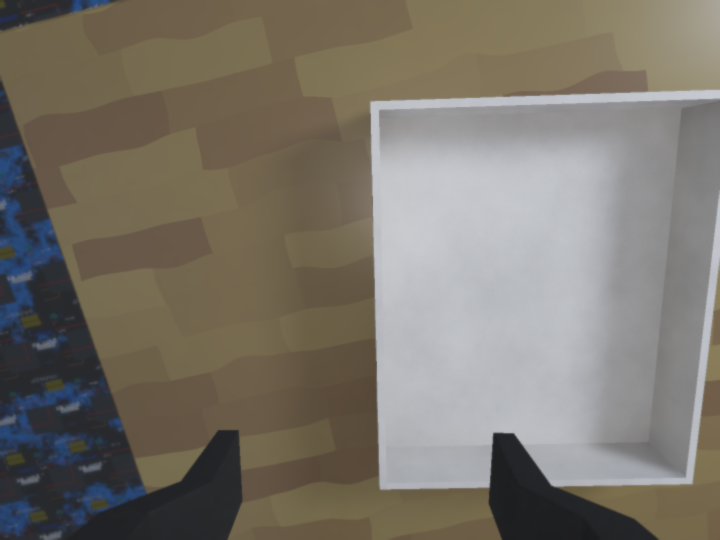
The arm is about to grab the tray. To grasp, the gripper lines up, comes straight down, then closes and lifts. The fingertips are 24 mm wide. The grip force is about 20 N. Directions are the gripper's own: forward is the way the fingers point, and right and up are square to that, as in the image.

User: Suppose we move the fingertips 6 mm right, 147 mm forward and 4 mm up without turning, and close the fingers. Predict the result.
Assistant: It's held firmly, and lifts cleanly.

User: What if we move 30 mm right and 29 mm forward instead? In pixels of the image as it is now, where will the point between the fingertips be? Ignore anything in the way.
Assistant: (449, 418)

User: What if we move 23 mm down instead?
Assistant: (364, 534)

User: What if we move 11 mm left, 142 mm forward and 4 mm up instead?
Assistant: (346, 315)

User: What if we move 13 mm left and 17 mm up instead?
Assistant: (319, 413)
